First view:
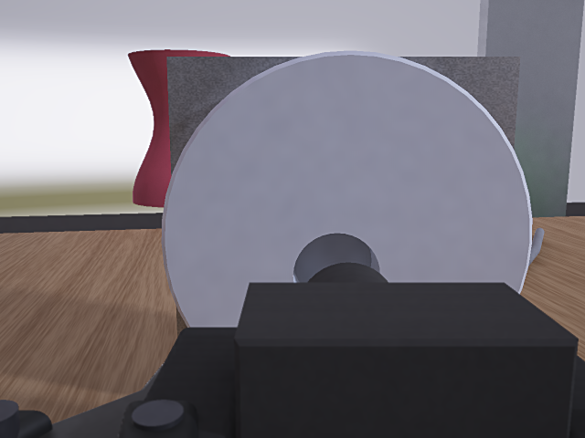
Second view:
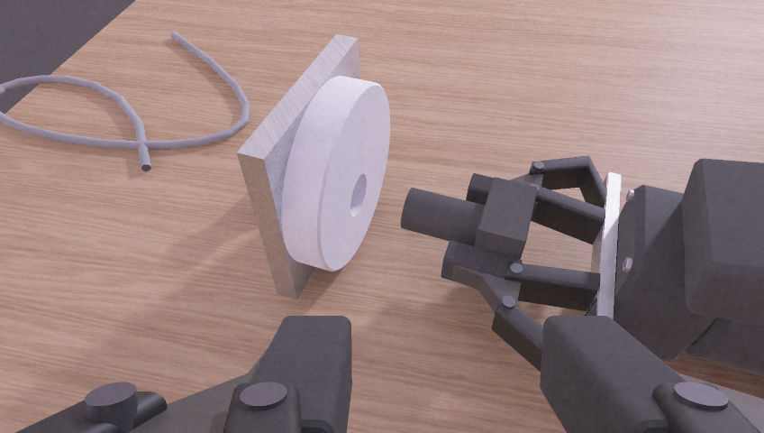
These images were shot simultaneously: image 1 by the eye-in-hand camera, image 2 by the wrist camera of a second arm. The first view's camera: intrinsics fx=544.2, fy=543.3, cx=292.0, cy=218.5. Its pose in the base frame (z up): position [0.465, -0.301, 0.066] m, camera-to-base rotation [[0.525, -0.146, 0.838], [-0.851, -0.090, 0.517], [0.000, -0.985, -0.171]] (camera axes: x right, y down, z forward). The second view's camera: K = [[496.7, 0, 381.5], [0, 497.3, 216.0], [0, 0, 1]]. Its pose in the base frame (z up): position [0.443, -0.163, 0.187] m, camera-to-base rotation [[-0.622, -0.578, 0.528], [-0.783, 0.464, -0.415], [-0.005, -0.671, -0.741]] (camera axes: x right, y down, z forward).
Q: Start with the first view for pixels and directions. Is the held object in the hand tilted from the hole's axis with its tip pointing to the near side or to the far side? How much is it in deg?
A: 0°
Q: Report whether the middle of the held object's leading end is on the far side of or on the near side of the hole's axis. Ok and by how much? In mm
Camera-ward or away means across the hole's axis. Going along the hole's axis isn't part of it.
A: Far side, 0.3 mm
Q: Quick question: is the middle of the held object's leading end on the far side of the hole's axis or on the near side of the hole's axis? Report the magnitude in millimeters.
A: Far side, 0.3 mm
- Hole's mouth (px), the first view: (336, 275)
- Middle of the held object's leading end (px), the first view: (347, 310)
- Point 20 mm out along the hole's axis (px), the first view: (345, 305)
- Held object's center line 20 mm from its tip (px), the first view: (361, 358)
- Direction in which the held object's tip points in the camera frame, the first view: [0.00, -0.17, 0.98]
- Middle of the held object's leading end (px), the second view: (407, 207)
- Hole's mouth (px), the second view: (358, 195)
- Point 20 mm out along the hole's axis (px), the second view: (402, 206)
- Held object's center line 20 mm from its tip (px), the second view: (453, 219)
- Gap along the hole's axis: 22.0 mm
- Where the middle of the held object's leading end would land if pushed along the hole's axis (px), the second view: (358, 195)
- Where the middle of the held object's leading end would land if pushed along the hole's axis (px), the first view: (337, 276)
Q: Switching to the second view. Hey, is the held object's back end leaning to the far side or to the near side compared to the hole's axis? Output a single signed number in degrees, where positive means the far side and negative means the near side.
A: 0
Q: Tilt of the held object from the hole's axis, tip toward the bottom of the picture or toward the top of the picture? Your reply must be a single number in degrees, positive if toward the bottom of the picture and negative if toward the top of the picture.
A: 0
